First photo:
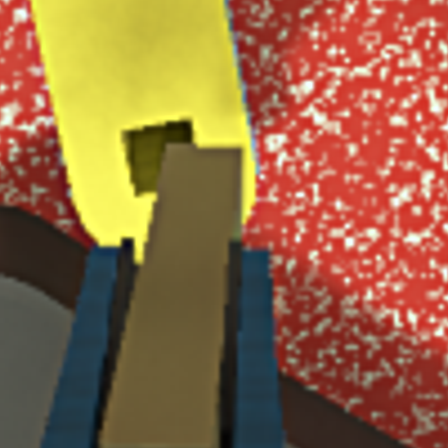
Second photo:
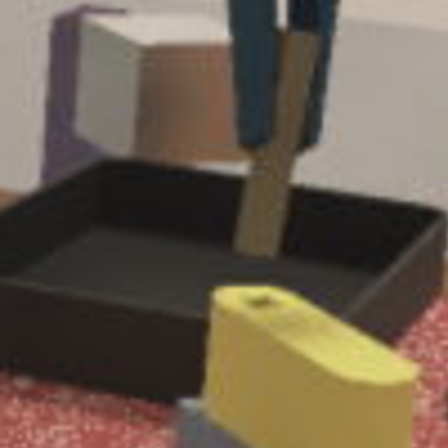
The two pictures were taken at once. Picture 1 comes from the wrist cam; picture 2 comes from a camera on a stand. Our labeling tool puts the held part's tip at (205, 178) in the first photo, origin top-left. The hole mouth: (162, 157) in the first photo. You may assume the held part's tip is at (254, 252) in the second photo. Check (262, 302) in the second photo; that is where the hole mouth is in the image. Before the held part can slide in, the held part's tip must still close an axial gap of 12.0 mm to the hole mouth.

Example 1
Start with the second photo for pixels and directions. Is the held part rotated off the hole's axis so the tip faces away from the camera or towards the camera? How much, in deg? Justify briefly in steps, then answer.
If it were straight, the held part would be seen about 74° from end-on
It's seen about 82° from end-on
Its tail end leans 82 - 74 = 8° away from the camera, so its tip points towards the camera
So: towards, 8°

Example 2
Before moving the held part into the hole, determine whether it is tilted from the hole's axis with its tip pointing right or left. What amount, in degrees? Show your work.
Tip at (254, 252)
30 mm back along its center line: (281, 116)
If it were straight, that would be at (267, 116)
The difference has a component of 14.6 px right
At about 4.7 px/mm, that's 14.6 / 4.7 = 3.1 mm
Its tail end leans asin(3.1 / 30) = 6° that way, so its tip points left
So: left, 6°

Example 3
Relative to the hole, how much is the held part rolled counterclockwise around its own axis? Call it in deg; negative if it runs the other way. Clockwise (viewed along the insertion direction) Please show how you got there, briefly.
Across its tip, its midline runs from (239, 250) to (270, 254)
Matched to the hole, that would run from (240, 251) to (268, 254)
So it's rolled about 10° clockwise
So: -10

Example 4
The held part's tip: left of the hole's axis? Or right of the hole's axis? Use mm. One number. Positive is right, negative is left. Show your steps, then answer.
Tip at (254, 252), hole at (262, 302)
Gap along the axis ≈ 12.0 mm
Pushed straight in, it lands at (249, 305)
Its miss has a component of 11.8 px left
Scale that way ≈ 4.6 px/mm
Offset = 11.8 / 4.6 = 2.6 mm
So: -2.6

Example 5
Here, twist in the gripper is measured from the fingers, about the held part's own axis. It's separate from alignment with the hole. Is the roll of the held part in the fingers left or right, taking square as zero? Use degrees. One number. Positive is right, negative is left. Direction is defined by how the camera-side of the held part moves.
0

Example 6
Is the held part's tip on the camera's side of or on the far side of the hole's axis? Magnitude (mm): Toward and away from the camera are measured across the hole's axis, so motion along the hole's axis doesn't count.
camera's side, 3.2 mm

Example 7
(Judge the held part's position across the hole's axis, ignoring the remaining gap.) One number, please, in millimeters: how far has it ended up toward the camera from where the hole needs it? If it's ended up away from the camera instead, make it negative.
+3.2 mm
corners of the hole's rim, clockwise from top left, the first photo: (119, 131), (191, 117), (204, 183), (134, 197)
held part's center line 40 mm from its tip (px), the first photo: (168, 417)
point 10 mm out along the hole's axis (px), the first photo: (167, 191)
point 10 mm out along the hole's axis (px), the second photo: (266, 258)
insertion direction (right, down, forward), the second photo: [-0.09, 0.97, 0.24]
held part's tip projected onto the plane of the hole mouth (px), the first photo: (196, 138)

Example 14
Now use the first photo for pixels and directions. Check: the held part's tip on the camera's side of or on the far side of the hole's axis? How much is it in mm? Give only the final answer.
camera's side, 1.4 mm
